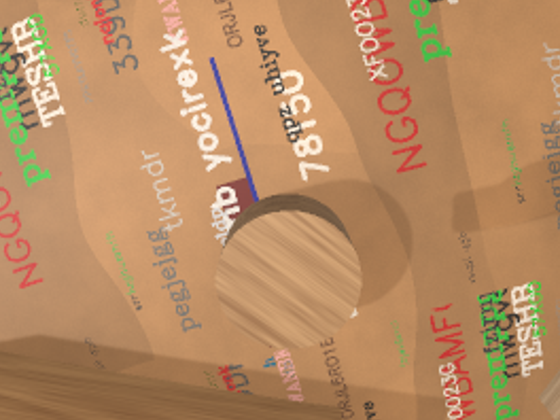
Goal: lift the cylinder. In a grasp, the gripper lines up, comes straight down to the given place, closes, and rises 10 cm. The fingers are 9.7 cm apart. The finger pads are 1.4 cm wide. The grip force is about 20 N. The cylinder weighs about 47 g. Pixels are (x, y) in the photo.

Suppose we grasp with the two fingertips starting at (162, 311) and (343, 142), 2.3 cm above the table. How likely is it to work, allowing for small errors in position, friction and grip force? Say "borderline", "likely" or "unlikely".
borderline
